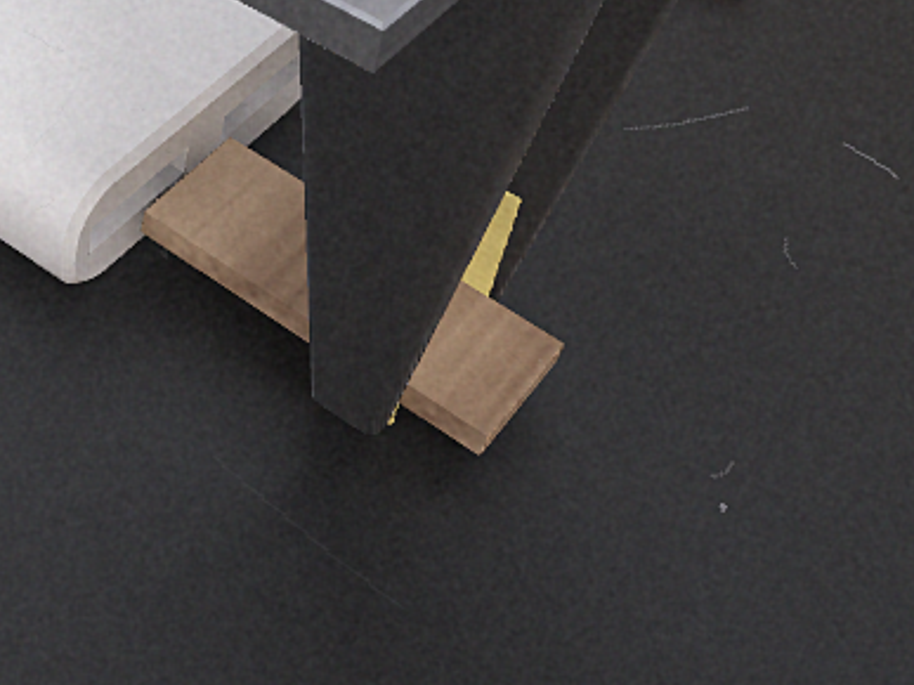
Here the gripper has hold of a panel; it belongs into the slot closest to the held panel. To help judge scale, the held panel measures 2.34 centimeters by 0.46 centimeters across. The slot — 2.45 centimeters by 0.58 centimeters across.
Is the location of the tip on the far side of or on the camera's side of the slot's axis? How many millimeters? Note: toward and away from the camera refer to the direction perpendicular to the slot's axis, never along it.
far side, 7.2 mm

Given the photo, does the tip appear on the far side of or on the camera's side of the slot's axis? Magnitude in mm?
far side, 7.2 mm

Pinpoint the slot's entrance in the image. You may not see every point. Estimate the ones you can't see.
(139, 199)

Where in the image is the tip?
(185, 182)

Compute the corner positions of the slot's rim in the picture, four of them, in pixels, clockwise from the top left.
(91, 228), (187, 147), (183, 172), (89, 253)

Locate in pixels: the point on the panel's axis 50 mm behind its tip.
(452, 353)

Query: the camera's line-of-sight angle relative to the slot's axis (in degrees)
67.9 deg

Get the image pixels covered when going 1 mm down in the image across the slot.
6.3

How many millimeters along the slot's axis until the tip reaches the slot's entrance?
2.3 mm

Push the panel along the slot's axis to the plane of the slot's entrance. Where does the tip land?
(174, 175)
